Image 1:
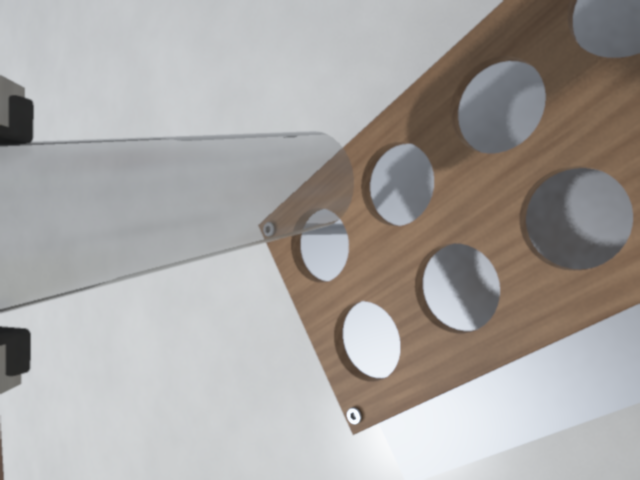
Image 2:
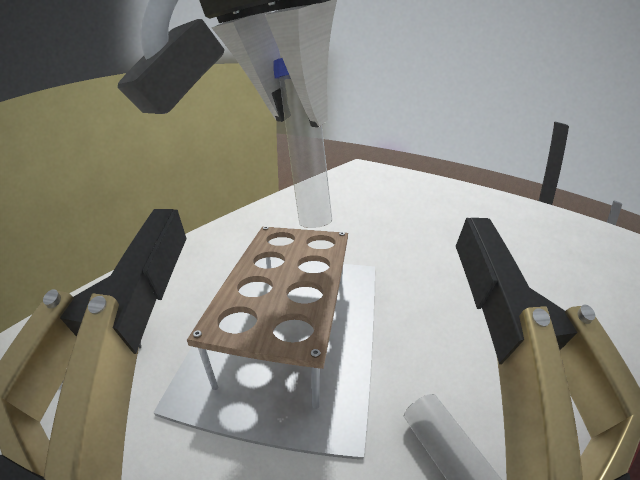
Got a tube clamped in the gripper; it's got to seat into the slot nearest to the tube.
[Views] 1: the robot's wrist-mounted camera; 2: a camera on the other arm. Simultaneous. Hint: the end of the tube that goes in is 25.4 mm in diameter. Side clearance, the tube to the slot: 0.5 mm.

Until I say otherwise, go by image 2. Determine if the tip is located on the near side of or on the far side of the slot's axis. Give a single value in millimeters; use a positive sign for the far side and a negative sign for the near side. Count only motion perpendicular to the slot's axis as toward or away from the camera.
3.2
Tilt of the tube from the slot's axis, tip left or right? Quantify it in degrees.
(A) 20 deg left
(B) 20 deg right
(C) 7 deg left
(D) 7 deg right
D
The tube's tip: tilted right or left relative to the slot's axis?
right
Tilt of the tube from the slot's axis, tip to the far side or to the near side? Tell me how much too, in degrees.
near side, 7 deg
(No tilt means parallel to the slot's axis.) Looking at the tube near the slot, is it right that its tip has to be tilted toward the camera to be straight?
No
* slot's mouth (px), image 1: (395, 184)
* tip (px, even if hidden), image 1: (317, 179)
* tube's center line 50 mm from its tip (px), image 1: (153, 204)
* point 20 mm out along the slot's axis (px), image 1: (359, 179)
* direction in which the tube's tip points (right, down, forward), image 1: [0.62, -0.18, 0.76]
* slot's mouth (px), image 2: (313, 263)
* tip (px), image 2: (315, 222)
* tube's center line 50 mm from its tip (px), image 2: (307, 157)
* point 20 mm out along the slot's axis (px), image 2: (313, 241)
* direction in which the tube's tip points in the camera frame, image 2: [0.12, 0.92, 0.37]
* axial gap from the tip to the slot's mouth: 34.7 mm
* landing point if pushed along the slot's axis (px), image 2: (315, 261)
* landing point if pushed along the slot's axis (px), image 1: (386, 187)
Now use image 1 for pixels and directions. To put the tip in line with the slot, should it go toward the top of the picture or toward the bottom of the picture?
up
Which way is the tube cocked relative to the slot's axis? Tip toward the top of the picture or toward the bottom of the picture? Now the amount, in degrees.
up, 9 deg
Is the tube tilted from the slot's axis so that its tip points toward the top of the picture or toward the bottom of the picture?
up
